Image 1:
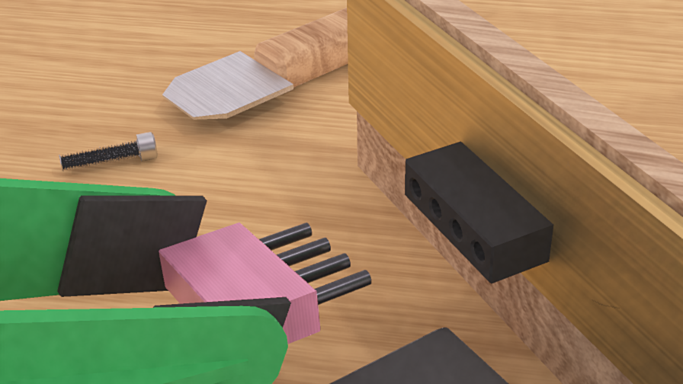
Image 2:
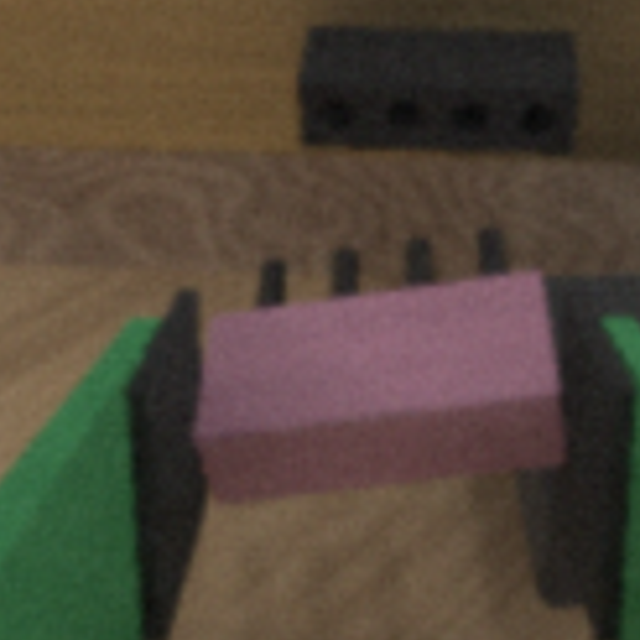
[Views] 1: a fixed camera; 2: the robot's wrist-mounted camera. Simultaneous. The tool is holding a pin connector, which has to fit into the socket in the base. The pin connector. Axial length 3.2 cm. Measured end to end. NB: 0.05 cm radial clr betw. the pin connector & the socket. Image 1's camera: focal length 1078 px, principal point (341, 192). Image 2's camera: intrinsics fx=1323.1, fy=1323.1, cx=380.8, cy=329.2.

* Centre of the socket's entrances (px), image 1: (445, 219)
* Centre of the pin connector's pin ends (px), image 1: (336, 252)
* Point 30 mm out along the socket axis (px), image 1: (314, 265)
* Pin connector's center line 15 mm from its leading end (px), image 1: (271, 276)
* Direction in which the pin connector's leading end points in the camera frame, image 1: [0.86, -0.29, 0.41]
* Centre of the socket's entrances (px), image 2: (437, 119)
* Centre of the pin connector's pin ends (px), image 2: (381, 253)
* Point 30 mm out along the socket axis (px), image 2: (431, 268)
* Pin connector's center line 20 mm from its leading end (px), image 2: (381, 369)
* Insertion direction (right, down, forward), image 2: [0.05, -0.63, 0.77]
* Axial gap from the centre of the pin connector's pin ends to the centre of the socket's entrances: 22.2 mm
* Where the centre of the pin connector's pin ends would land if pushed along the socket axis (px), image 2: (390, 146)
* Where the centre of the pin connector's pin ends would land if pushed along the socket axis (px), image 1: (430, 219)
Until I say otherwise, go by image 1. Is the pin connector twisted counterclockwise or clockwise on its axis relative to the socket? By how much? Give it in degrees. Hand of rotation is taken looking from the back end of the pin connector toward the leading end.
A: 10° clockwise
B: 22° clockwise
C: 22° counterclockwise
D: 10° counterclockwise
D
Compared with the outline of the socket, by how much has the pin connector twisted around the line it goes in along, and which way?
Anticlockwise, 10°.
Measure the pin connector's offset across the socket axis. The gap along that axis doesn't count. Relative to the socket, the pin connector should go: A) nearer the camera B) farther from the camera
A
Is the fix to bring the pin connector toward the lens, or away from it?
Toward the lens, 6.7 mm.
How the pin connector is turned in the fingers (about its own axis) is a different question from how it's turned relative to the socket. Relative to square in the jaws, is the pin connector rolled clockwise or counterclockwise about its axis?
Counterclockwise
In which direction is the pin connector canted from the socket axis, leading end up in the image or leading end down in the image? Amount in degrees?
1° up
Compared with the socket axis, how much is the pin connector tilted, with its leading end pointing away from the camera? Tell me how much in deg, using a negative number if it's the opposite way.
+3
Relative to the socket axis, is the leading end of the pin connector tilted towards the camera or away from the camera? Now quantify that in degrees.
3° away
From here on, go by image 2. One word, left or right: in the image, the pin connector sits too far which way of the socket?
left
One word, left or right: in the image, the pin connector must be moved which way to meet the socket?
right
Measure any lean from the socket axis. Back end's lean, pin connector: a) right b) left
a
